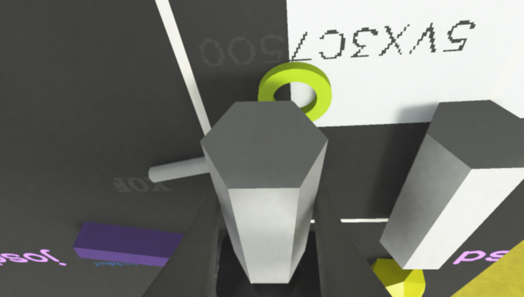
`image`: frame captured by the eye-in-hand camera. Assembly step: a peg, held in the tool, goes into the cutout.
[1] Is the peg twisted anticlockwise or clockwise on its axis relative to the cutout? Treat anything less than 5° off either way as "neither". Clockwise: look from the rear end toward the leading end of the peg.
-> neither
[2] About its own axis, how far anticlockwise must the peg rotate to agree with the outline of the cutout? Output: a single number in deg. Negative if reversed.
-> -1.8
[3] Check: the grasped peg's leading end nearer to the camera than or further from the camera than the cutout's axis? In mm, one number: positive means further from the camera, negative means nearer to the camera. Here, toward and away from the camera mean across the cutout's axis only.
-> -3.2
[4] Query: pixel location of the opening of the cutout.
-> (274,268)
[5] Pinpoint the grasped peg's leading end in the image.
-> (269,250)
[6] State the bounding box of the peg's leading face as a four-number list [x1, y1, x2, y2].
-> [236, 222, 302, 283]
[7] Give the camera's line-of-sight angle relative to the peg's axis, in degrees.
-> 19.3
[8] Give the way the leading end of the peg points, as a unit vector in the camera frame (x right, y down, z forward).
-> [0.02, 0.61, 0.80]
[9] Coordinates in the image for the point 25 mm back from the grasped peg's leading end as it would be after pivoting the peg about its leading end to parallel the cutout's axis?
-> (269,229)
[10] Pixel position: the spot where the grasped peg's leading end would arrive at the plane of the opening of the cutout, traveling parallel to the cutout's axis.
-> (269,273)
